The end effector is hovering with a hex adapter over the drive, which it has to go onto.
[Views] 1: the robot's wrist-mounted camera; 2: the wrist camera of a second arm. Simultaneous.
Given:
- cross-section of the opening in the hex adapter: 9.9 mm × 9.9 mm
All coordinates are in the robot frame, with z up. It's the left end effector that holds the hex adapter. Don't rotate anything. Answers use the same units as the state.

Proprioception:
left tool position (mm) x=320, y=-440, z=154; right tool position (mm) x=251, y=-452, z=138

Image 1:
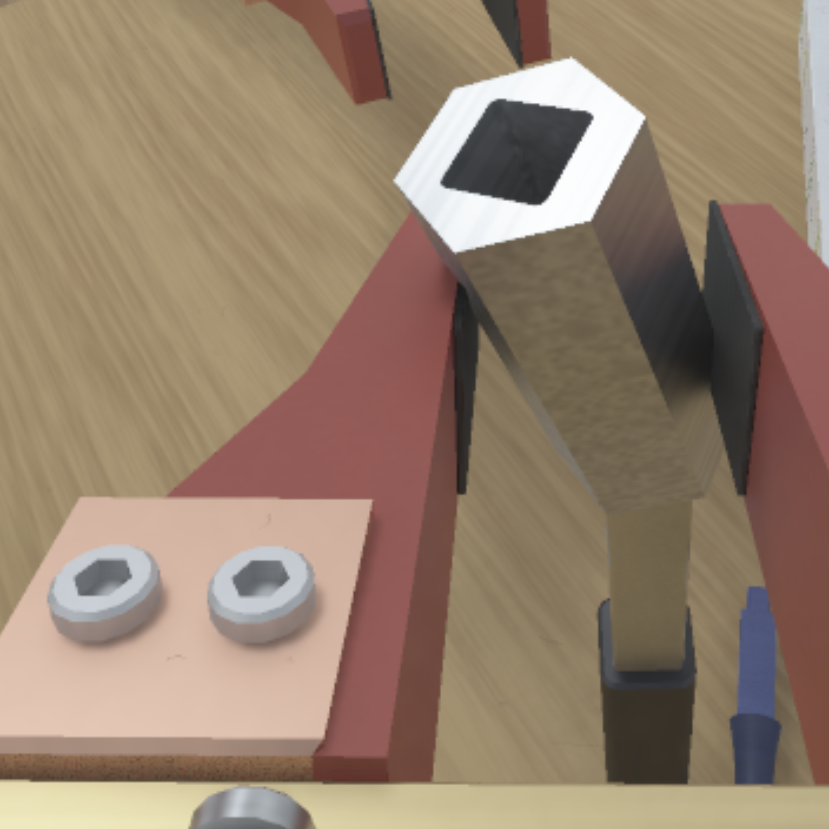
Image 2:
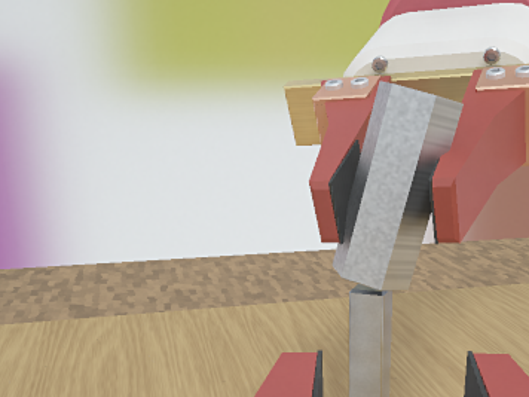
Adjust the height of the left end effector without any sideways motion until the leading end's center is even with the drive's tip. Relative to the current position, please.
x=0, y=0, z=-2
